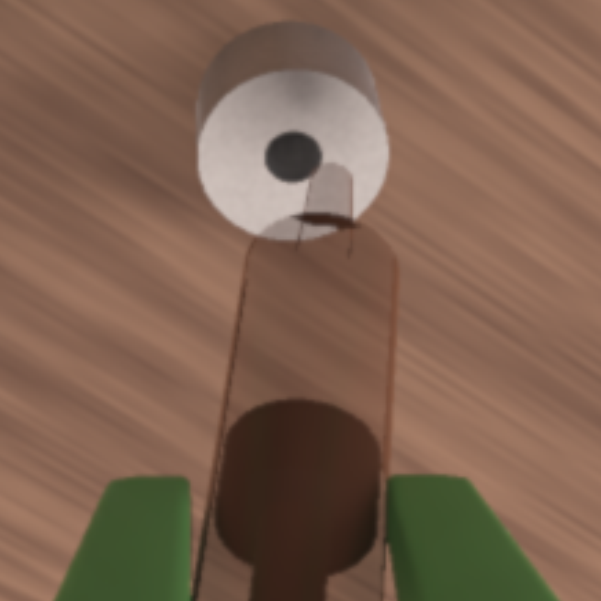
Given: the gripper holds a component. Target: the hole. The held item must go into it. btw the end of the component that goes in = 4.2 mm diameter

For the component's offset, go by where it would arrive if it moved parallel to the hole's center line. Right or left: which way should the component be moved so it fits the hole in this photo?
left

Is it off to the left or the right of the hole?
right

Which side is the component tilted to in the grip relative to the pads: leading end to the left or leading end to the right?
Right

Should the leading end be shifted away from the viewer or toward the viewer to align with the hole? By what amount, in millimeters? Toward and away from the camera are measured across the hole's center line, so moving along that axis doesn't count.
1.3 mm away

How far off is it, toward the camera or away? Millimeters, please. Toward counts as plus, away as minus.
+1.3 mm

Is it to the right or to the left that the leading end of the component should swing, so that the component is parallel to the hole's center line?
Left

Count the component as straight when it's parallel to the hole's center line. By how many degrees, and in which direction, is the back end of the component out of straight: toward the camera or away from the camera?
9°, away from the camera

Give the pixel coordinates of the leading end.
(331, 179)

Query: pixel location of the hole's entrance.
(293, 157)

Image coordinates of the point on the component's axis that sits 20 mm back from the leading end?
(313, 352)

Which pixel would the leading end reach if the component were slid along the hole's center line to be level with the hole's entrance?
(325, 138)
